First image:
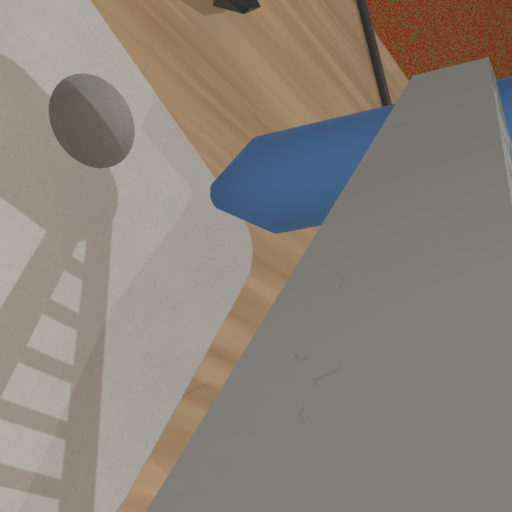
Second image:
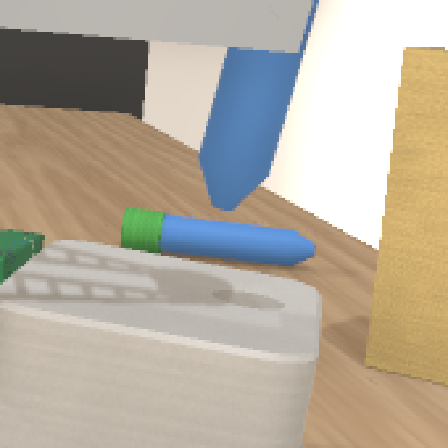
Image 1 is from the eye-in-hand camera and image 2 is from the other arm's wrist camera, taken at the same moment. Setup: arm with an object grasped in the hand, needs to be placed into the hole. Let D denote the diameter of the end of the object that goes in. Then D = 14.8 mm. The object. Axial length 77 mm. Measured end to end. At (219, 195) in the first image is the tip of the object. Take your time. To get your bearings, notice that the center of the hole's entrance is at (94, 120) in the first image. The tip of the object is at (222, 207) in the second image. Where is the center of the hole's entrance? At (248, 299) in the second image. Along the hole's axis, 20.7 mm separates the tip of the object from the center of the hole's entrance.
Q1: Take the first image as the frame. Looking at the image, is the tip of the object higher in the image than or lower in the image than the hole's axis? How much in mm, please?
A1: Lower, 16 mm
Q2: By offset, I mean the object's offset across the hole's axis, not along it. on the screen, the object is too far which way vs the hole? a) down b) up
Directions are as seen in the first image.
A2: a
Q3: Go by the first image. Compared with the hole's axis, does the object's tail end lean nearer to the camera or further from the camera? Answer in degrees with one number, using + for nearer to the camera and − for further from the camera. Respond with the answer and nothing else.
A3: -7
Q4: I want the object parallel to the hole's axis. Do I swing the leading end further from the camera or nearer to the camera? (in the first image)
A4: Further
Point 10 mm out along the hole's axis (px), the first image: (140, 107)
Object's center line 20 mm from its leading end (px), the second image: (248, 112)
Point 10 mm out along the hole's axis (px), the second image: (256, 254)
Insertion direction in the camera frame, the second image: [-0.16, 0.96, 0.22]
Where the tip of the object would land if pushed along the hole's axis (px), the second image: (204, 305)
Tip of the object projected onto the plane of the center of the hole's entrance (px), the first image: (118, 216)
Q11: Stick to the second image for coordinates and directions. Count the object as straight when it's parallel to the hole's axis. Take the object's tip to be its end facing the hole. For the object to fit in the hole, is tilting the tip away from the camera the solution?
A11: No
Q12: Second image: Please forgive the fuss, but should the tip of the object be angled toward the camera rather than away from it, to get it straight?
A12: Yes
